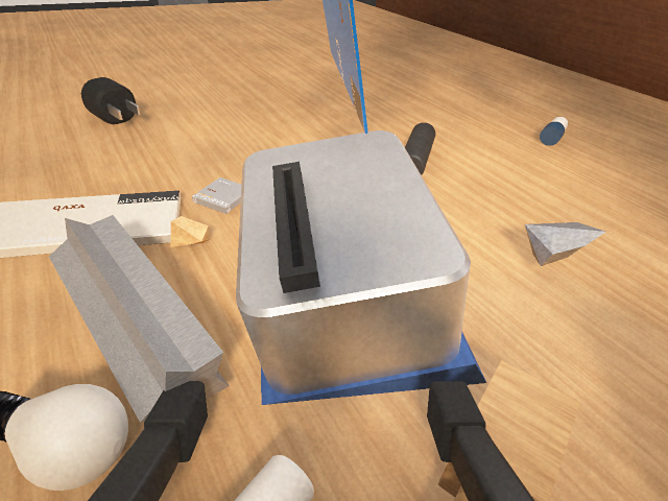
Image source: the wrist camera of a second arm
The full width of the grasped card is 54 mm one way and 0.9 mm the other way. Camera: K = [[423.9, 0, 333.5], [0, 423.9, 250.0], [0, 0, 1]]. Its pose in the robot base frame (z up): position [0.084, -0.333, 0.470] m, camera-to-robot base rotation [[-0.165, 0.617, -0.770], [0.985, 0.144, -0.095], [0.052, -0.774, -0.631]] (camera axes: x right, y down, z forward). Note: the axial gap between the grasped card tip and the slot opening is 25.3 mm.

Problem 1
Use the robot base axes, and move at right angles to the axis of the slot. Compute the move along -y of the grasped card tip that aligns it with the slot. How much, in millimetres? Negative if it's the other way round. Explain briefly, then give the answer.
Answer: Move right ≈ -24.9 mm, along [-0.25, 0.95, 0.17]
Move farther from the camera ≈ -30.9 mm, along [-0.97, -0.26, 0.01]
y: -24.9 × 0.95 + -30.9 × -0.26 = -15.6 mm
Answer: 15.6

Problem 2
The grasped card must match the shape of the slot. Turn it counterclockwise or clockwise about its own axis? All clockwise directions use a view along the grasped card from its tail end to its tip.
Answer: Clockwise

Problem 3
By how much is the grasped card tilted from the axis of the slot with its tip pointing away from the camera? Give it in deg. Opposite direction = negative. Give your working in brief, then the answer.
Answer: Tip at (347, 88)
20 mm back along its center line: (338, 30)
If it were straight, that would be at (341, 25)
The difference has a component of 3.2 px closer to the camera
At about 0.83 px/mm, that's 3.2 / 0.83 = 3.9 mm
Its tail end leans asin(3.9 / 20) = 11° that way, so its tip points farther from the camera
Answer: 11

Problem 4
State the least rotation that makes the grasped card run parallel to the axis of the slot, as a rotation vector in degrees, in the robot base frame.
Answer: [-1, -11, -2]

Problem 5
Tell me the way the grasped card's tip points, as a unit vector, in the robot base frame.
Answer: [-0.25, 0.17, -0.95]

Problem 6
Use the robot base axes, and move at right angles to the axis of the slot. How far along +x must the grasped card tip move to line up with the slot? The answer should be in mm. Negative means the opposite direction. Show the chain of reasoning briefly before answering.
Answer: Move right ≈ -24.9 mm, along [-0.25, 0.95, 0.17]
Move farther from the camera ≈ -30.9 mm, along [-0.97, -0.26, 0.01]
x: -24.9 × -0.25 + -30.9 × -0.97 = 36.2 mm
Answer: 36.2

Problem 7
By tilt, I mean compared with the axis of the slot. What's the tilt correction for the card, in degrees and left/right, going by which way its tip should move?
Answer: 4° left

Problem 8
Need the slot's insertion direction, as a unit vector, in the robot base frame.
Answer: [-0.05, 0.16, -0.99]

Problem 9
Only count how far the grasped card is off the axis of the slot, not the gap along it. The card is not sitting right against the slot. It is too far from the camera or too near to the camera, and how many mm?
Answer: Too far from the camera, by 30.9 mm.

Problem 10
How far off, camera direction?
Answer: 30.9 mm too far from the camera.
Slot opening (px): (291, 209)
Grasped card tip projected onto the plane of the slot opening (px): (353, 154)
